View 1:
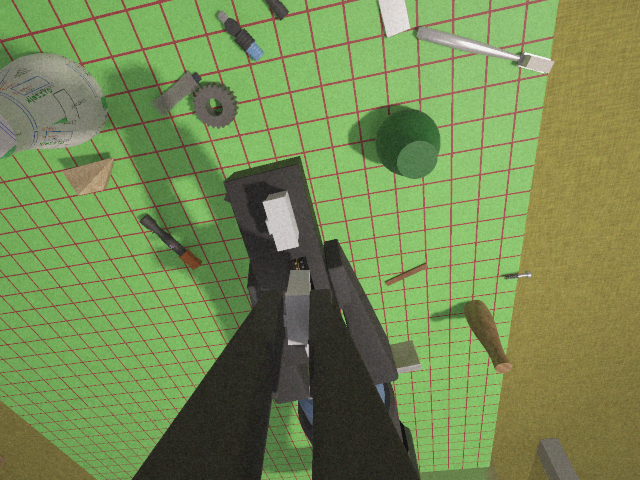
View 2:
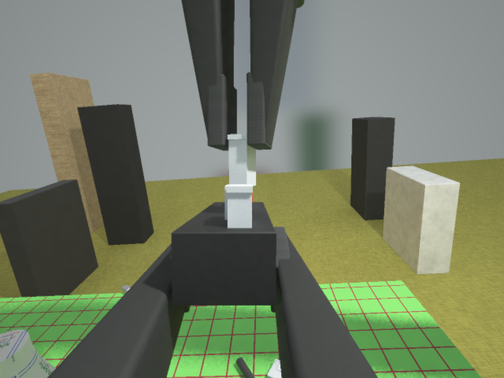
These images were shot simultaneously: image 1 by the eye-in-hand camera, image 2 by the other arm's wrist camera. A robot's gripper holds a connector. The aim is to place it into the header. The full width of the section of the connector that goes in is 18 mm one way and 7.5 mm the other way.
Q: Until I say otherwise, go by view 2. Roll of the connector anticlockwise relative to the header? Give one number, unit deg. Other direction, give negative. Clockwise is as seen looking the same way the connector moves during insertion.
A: -12.6
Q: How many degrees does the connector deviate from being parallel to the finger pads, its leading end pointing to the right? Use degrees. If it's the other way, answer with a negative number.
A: 0.0
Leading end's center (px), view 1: (301, 290)
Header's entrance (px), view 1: (302, 277)
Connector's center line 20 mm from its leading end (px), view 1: (298, 318)
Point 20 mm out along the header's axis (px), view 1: (300, 301)
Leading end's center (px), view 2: (243, 186)
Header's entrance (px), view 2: (243, 211)
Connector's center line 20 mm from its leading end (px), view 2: (243, 140)
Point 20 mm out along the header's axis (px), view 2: (243, 166)
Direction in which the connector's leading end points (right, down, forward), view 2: [0.00, 1.00, 0.04]
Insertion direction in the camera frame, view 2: [0.00, 1.00, 0.05]
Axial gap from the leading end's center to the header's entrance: 11 mm
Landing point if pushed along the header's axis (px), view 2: (243, 211)
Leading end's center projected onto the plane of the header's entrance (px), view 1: (301, 277)
